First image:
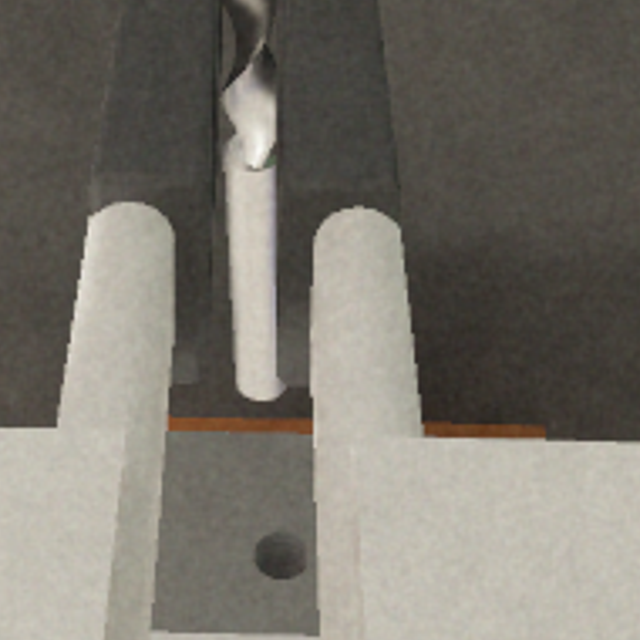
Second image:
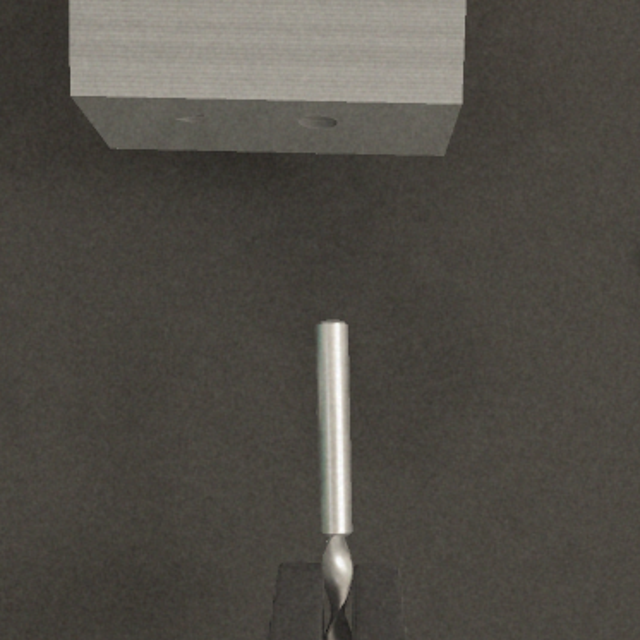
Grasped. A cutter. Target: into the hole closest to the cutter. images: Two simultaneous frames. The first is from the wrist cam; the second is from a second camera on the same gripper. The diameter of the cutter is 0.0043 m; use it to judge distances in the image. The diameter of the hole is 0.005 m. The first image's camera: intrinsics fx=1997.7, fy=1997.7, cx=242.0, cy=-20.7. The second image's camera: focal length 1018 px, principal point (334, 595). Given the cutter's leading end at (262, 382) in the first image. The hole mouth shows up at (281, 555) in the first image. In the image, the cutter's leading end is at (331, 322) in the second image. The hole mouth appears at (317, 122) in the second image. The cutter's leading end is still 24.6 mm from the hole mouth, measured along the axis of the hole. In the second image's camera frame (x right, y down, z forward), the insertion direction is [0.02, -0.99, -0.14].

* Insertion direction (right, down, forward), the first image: [-0.02, 0.76, 0.65]
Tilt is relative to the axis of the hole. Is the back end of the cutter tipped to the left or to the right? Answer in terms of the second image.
right
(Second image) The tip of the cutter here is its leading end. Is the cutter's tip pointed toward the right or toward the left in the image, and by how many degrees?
Toward the left, 3°
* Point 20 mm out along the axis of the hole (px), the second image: (314, 285)
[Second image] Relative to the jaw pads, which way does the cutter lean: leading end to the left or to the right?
Left
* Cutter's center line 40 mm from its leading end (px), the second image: (338, 626)
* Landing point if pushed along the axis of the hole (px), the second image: (335, 122)
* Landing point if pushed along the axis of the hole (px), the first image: (256, 555)
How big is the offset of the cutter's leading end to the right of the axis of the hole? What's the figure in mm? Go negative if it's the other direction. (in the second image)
+2.2
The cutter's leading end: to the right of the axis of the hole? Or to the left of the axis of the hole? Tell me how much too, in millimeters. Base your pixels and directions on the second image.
Right, 2.2 mm
